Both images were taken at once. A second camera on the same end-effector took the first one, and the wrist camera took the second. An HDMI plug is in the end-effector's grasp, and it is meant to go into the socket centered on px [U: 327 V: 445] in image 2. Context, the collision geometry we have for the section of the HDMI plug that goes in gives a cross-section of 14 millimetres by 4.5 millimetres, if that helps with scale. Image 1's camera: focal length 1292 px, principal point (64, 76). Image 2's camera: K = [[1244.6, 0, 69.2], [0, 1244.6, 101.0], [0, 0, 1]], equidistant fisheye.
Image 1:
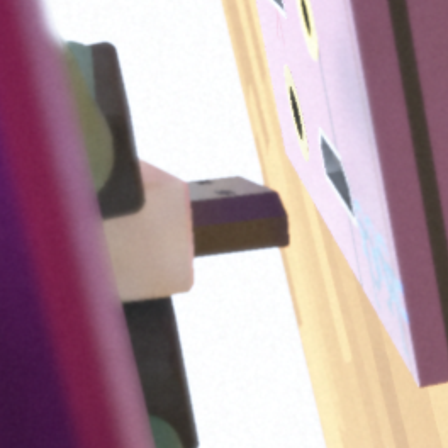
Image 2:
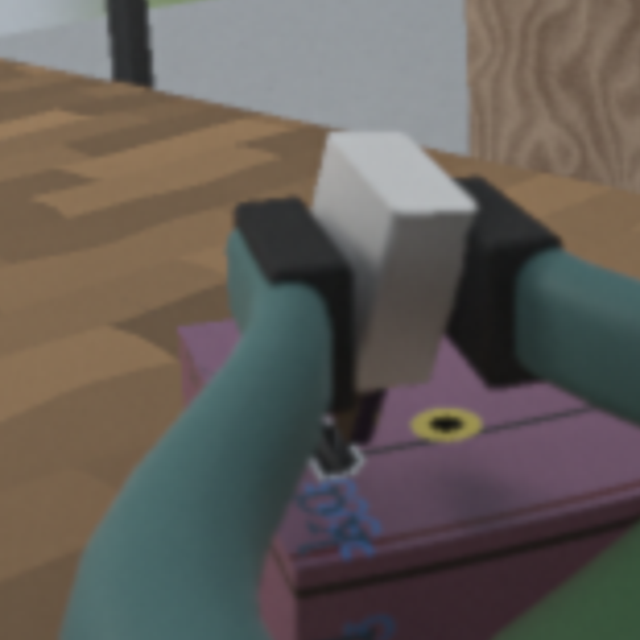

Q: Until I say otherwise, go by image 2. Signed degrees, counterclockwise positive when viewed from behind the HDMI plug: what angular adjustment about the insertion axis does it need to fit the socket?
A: -7
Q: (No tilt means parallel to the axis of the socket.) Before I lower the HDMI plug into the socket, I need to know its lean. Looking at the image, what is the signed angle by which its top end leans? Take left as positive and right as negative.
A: -13°
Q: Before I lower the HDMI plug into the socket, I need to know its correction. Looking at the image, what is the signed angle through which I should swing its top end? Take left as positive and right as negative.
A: 13°
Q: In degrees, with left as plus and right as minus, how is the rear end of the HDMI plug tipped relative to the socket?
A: -13°
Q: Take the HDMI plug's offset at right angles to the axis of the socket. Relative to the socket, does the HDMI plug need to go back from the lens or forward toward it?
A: Back from the lens, 5.6 mm.
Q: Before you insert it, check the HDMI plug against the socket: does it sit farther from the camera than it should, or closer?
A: Closer
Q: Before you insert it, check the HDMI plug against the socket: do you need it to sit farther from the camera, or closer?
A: Farther
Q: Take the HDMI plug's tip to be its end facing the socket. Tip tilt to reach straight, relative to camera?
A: 10° toward the camera.
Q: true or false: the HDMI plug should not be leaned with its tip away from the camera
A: true
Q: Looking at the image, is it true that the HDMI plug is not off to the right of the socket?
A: No
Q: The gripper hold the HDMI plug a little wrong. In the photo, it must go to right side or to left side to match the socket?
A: Left side
